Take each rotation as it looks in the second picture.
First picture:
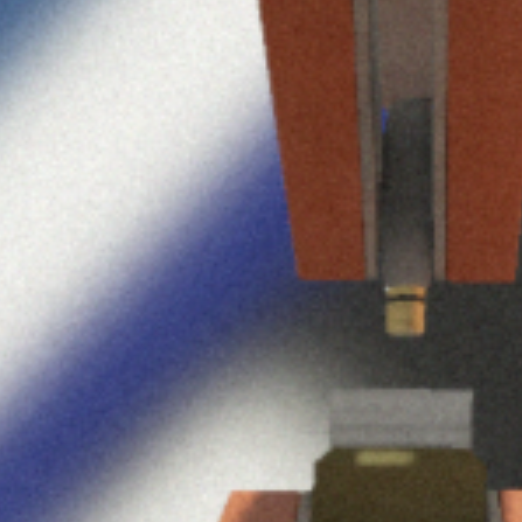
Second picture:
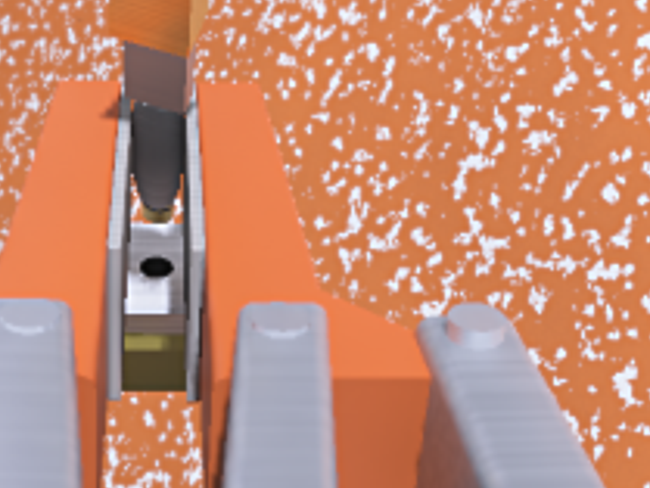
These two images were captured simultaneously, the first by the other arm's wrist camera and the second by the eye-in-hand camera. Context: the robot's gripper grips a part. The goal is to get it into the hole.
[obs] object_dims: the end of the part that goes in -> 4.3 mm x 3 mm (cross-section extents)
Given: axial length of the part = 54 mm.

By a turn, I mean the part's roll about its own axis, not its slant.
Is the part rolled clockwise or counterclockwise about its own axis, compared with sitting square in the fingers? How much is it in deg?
Clockwise, 18°
